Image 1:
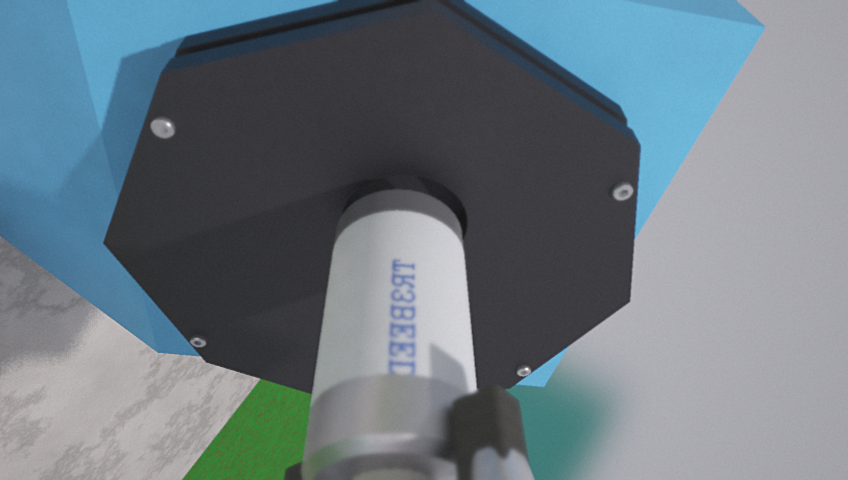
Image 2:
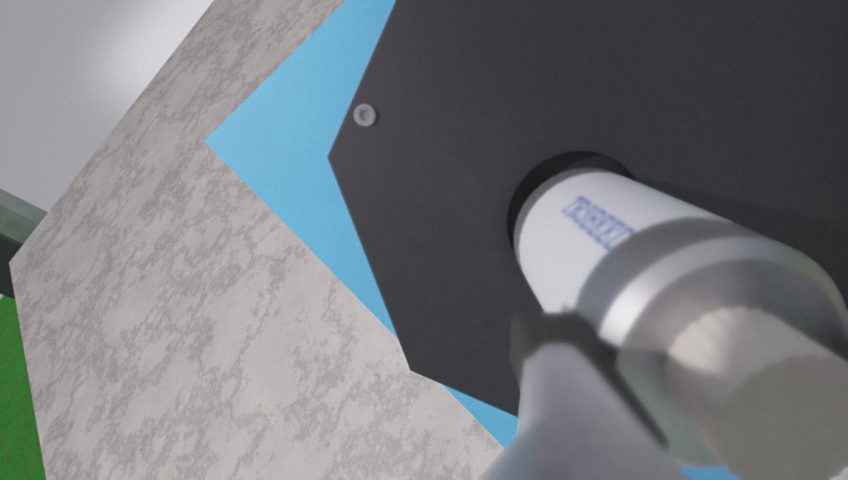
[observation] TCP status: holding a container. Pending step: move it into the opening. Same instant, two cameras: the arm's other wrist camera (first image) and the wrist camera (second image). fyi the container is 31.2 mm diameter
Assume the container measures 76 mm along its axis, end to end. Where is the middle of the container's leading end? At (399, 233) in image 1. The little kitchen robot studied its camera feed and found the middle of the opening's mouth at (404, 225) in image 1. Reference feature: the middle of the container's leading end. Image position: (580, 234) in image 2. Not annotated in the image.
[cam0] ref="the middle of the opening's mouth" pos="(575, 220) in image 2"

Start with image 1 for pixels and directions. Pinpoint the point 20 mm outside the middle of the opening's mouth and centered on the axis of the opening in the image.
(403, 283)

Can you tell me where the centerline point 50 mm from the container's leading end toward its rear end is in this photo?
(394, 415)

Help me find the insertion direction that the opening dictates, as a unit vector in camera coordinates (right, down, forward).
[-0.01, -0.70, 0.72]

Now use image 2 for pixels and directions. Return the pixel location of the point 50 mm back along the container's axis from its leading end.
(678, 321)

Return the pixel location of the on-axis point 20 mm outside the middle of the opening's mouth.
(602, 242)

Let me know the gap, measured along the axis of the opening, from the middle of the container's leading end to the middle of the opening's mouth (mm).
4.7 mm

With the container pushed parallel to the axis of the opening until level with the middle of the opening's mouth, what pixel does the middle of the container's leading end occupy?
(574, 229)

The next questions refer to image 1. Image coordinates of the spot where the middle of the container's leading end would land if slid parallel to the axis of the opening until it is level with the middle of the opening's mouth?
(399, 220)

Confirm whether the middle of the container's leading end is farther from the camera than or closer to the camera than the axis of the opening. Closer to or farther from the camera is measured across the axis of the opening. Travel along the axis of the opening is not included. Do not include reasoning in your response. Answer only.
closer

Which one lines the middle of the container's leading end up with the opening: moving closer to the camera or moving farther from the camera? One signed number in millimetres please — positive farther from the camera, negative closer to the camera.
1.8

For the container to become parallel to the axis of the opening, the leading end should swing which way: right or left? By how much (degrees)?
0°

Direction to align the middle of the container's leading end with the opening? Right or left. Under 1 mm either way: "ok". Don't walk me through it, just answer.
right

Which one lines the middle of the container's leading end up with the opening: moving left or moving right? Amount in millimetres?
right, 1.3 mm
